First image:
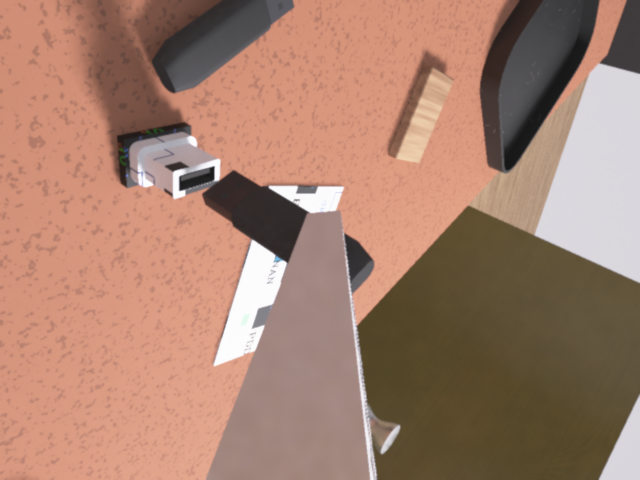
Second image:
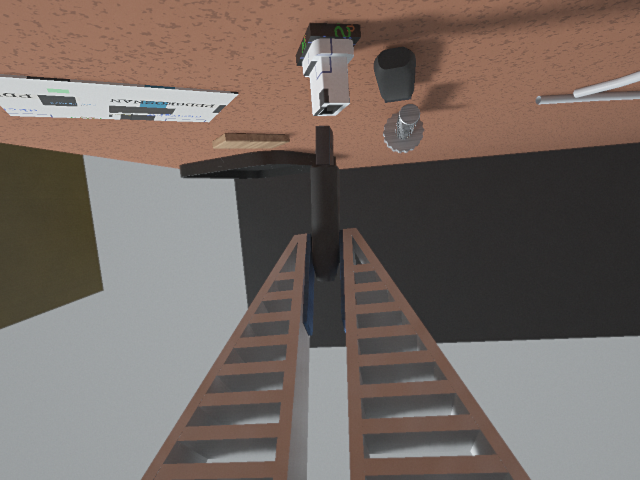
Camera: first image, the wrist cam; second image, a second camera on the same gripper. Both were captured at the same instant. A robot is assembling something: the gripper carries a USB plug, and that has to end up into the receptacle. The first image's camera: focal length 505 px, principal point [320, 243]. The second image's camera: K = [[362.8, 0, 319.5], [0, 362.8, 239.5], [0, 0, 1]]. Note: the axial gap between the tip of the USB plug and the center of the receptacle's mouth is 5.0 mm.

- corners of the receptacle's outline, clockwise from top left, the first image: [178, 175], [215, 165], [214, 180], [178, 192]

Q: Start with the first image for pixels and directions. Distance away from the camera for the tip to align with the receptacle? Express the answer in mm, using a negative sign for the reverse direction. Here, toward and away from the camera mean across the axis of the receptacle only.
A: -3.6

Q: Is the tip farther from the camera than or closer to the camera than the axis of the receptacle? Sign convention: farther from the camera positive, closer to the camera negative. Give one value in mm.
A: 3.6

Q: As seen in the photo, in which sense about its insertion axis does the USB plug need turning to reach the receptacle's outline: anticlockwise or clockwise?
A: clockwise

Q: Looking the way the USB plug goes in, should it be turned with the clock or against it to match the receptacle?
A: With it
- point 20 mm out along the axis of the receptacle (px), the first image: [247, 208]
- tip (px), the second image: [324, 128]
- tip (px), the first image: [219, 186]
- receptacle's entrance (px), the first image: [197, 178]

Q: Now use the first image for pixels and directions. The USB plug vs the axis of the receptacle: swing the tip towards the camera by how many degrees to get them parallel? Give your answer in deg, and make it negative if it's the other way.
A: -3

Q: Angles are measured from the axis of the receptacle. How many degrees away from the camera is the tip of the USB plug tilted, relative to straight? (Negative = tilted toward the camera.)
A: -3°
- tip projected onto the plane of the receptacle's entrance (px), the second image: [323, 112]
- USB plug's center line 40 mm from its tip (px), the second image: [326, 251]
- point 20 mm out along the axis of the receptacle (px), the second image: [335, 174]
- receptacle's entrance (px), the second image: [330, 109]
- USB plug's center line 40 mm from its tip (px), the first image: [331, 258]
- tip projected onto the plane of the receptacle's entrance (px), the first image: [207, 179]

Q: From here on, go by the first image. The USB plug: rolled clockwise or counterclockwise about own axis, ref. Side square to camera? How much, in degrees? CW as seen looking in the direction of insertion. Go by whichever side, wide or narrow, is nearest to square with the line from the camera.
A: clockwise, 30°

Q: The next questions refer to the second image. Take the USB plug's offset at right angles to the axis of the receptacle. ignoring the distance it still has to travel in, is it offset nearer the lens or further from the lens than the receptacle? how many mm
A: further from the lens, 3.0 mm
